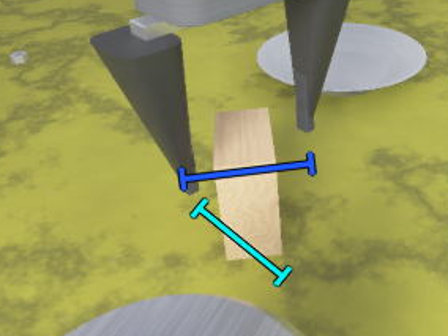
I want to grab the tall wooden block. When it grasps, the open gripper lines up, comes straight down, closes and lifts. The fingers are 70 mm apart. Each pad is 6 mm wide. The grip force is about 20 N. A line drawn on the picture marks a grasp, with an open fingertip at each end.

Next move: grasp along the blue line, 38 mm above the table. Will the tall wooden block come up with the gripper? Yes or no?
Yes
